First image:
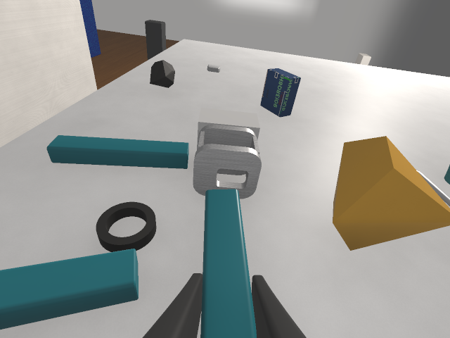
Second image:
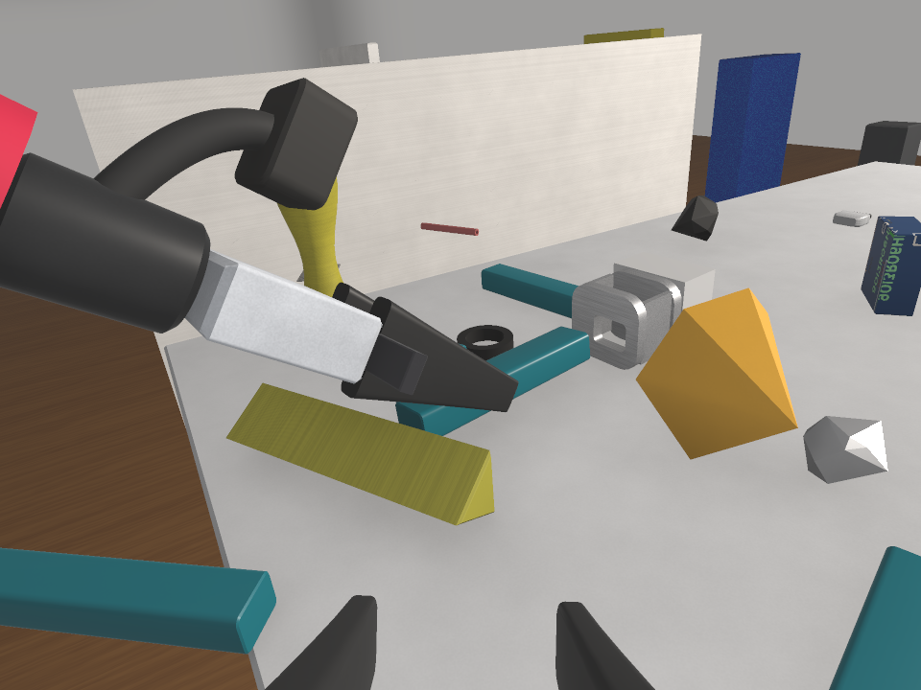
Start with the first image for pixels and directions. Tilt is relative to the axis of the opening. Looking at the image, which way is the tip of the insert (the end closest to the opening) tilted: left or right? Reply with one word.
left
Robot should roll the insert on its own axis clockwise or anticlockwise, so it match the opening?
clockwise
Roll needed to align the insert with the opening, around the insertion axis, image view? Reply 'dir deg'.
cw 6
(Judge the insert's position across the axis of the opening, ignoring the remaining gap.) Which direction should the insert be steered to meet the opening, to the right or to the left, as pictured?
It should be steered to the right.
